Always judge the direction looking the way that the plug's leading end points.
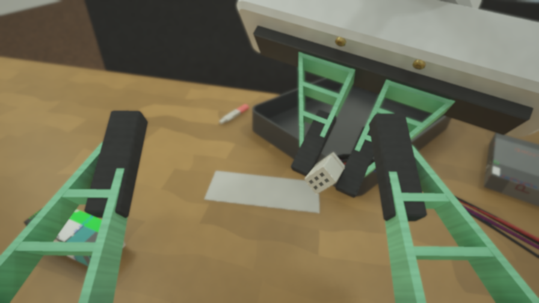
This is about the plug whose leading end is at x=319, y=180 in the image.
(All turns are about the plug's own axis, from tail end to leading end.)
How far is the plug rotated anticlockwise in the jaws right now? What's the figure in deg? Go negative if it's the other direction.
31
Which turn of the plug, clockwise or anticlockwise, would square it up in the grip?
clockwise
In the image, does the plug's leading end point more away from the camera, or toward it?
toward
